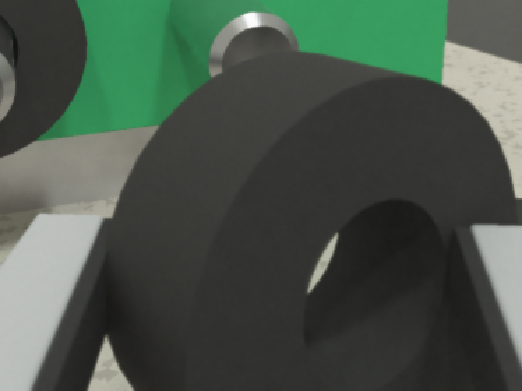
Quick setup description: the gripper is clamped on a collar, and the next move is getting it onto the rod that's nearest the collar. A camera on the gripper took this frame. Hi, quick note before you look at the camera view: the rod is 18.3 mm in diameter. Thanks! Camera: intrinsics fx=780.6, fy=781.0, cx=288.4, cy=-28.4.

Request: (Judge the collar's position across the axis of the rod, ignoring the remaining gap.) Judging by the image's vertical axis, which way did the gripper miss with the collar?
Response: Down
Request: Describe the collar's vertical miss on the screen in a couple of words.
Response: Too far down
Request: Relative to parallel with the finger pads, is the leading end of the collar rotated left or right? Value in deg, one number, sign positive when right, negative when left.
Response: -37
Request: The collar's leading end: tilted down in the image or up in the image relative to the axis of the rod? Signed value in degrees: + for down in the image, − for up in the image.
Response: 7
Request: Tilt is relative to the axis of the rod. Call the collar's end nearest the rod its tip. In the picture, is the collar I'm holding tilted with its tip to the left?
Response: Yes
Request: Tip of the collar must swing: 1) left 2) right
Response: 2
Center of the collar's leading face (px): [276, 236]
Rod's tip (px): [258, 61]
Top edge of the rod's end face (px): [257, 25]
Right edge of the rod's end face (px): [293, 57]
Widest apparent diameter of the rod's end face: 75 px
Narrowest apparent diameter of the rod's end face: 67 px
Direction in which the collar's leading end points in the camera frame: [-0.60, -0.06, 0.80]
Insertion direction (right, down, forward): [-0.35, -0.21, 0.91]
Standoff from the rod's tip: 52 mm
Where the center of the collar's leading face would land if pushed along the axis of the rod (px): [184, 90]
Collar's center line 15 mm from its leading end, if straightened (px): [323, 309]
